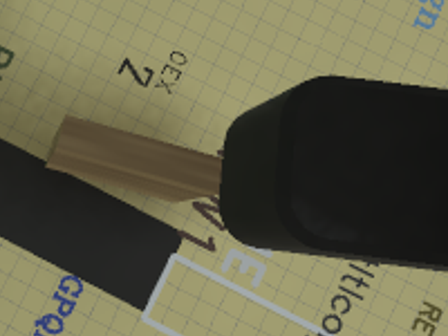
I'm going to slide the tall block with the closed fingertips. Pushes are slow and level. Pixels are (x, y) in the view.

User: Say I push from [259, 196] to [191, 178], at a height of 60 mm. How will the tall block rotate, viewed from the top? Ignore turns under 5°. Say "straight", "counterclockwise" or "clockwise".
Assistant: straight
